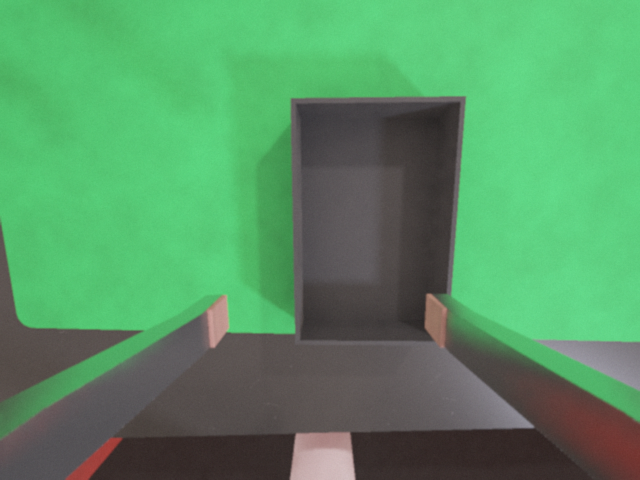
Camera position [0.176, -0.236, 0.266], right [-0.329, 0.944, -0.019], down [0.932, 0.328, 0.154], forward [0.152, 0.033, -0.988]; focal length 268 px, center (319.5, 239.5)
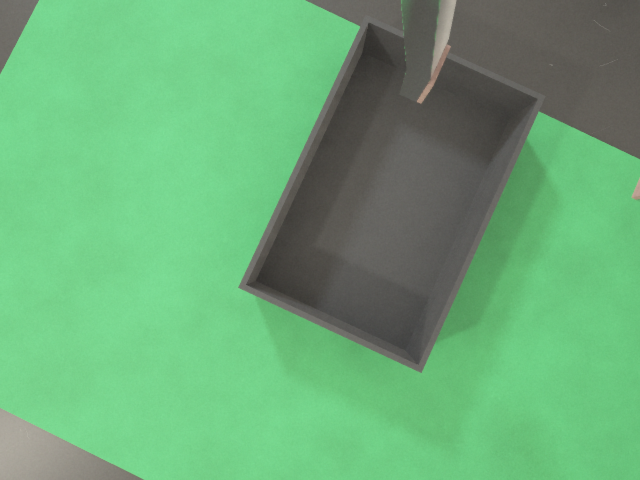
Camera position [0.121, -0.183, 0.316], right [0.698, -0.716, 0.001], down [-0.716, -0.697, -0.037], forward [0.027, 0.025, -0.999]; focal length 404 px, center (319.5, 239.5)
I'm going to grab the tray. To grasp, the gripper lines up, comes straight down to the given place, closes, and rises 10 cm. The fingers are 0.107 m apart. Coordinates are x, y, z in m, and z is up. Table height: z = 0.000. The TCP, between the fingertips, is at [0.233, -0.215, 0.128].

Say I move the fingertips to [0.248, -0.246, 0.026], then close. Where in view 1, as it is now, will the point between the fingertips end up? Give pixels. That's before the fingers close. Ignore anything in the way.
[288, 270]

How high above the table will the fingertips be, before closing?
0.026 m

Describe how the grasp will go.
It's held firmly, and lifts cleanly.

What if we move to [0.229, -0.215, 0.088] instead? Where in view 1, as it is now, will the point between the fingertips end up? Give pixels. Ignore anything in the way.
[327, 282]

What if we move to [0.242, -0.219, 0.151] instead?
[311, 347]
